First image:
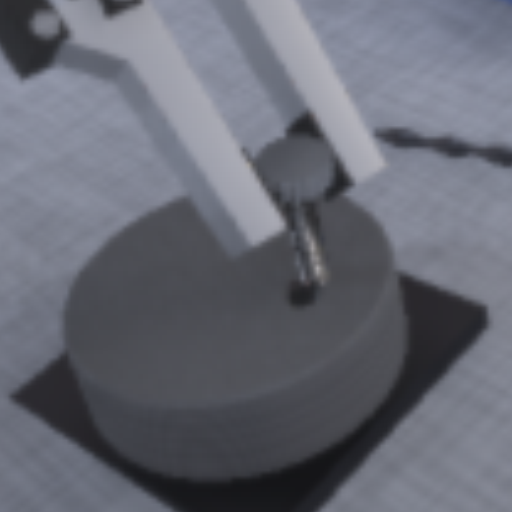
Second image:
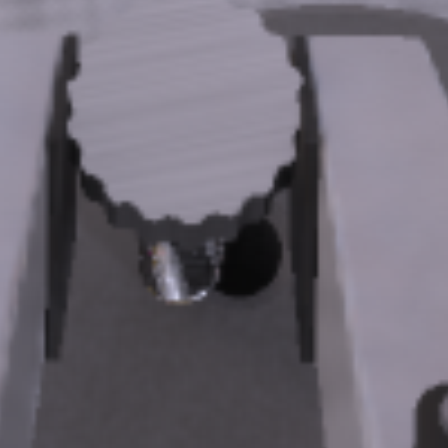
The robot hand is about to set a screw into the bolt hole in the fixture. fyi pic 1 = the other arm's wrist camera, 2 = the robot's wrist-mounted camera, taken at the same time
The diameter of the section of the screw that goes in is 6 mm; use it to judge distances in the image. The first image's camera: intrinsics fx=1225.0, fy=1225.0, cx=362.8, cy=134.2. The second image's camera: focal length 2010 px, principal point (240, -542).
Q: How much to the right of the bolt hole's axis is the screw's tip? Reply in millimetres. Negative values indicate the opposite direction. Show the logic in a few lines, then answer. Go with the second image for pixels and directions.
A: Tip at (179, 262), bolt hole at (239, 247)
Gap along the axis ≈ 0.3 mm
Pushed straight in, it lands at (179, 264)
Its miss has a component of 59.6 px left
Scale that way ≈ 13.95 px/mm
Offset = 59.6 / 13.95 = 4.3 mm
Answer: -4.3
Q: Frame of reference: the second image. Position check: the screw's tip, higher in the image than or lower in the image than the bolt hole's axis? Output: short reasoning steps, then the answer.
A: Tip at (179, 262), bolt hole at (239, 247)
Gap along the axis ≈ 0.3 mm
Pushed straight in, it lands at (179, 264)
Its miss has a component of 16.8 px toward the bottom of the picture
Scale that way ≈ 14.56 px/mm
Offset = 16.8 / 14.56 = 1.2 mm
Answer: Lower
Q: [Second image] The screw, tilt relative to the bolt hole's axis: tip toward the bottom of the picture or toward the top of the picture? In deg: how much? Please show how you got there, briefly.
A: Tip at (179, 262)
20 mm back along its center line: (183, 161)
If it were straight, that would be at (180, 182)
The difference has a component of 21.1 px toward the top of the picture
At about 16.07 px/mm, that's 21.1 / 16.07 = 1.3 mm
Its tail end leans asin(1.3 / 20) = 4° that way, so its tip points toward the bottom of the picture
Answer: 4 degrees down
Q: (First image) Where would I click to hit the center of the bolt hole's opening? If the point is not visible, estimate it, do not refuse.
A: (301, 292)
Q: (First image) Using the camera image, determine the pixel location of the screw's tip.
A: (315, 277)
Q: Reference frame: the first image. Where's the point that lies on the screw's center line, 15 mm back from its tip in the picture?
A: (304, 219)
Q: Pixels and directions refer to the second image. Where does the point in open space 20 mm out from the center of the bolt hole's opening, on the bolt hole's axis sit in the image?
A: (248, 165)
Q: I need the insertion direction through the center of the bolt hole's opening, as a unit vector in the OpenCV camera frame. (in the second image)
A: [-0.03, 0.58, 0.81]
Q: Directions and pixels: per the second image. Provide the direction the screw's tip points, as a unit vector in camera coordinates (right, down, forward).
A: [-0.04, 0.63, 0.77]
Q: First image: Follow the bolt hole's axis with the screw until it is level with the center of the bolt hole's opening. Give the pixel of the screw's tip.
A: (315, 278)
